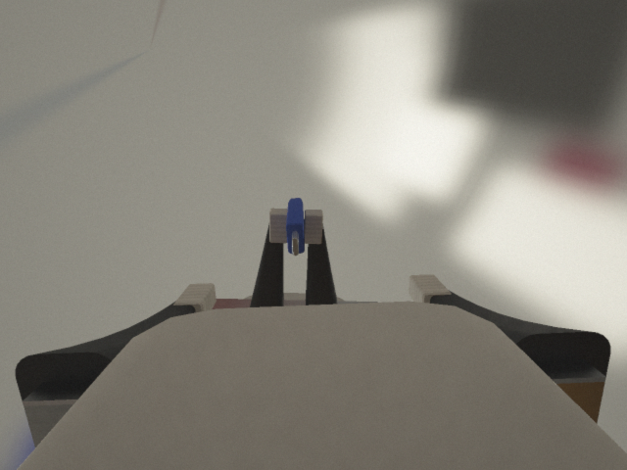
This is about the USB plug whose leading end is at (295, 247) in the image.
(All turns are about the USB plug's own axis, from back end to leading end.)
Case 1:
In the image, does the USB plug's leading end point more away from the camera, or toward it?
toward
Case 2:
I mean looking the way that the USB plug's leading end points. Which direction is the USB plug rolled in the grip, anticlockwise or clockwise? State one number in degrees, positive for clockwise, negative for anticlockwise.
+5
